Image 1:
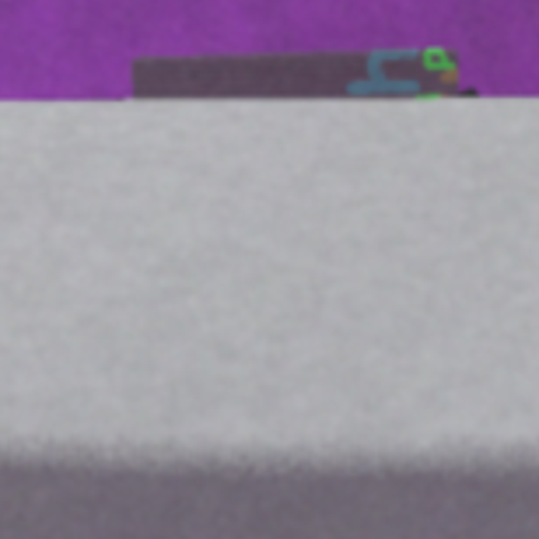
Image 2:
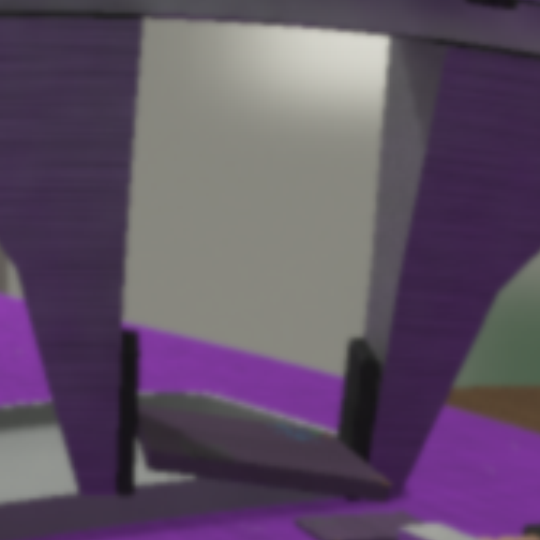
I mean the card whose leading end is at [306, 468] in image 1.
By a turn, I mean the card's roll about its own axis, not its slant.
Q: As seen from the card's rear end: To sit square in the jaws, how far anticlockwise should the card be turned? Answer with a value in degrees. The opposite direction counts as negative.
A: -7
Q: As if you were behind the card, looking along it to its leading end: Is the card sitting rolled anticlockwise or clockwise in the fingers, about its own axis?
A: anticlockwise
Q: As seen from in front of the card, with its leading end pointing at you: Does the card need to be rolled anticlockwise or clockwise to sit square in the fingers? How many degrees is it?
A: anticlockwise, 7 degrees
